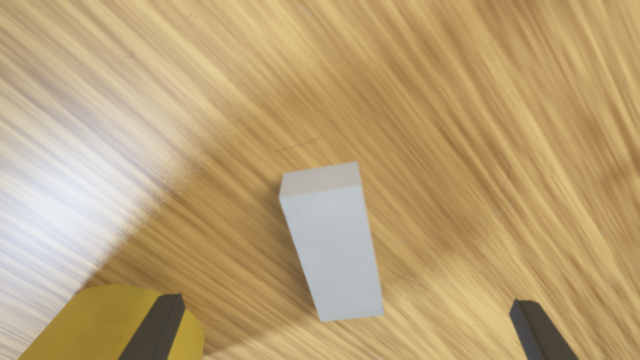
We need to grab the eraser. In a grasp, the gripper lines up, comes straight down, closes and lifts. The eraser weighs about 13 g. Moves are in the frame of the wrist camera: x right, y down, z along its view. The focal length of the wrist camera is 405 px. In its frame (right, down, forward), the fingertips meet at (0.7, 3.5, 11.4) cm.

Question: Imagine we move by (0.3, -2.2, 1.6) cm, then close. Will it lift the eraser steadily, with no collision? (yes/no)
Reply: yes

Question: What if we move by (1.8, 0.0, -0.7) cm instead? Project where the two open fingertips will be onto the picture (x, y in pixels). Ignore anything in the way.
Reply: (243, 308) and (595, 314)
